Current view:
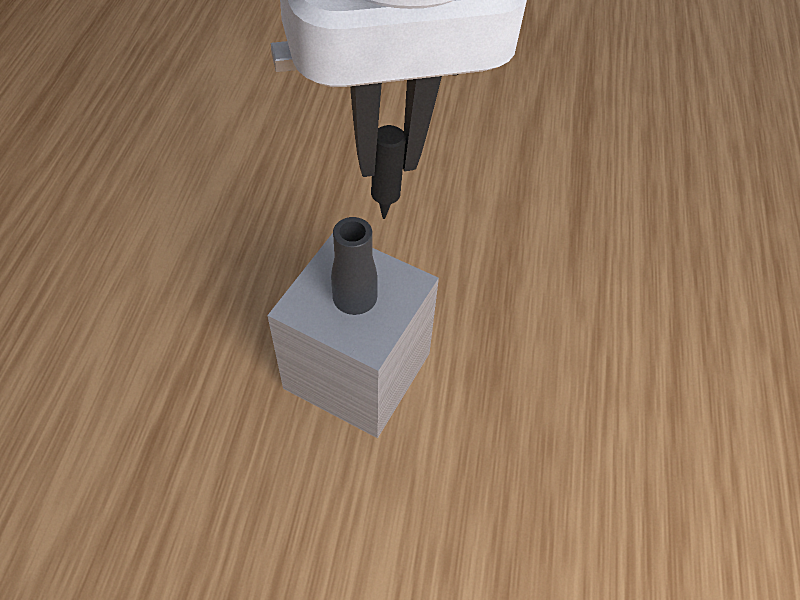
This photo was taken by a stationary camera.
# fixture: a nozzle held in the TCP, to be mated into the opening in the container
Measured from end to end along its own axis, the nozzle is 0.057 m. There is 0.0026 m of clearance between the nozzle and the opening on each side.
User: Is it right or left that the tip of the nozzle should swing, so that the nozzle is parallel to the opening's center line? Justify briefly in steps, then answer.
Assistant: Tip at (384, 217)
50 mm back along its center line: (389, 145)
If it were straight, that would be at (385, 145)
The difference has a component of 3.8 px right
At about 2.17 px/mm, that's 3.8 / 2.17 = 1.8 mm
Its tail end leans asin(1.8 / 50) = 2° that way, so its tip points left
Answer: right

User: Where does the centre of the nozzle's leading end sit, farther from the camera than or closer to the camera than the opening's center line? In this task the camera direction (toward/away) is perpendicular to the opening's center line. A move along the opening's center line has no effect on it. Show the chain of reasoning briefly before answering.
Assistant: Tip at (384, 217), opening at (352, 231)
Gap along the axis ≈ 6.2 mm
Pushed straight in, it lands at (383, 225)
Its miss has a component of 5.7 px farther from the camera
Scale that way ≈ 1.47 px/mm
Offset = 5.7 / 1.47 = 3.9 mm
Answer: farther

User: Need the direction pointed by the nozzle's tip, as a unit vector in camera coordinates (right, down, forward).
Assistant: [-0.06, 0.57, 0.82]

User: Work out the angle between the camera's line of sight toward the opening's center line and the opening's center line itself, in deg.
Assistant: 40
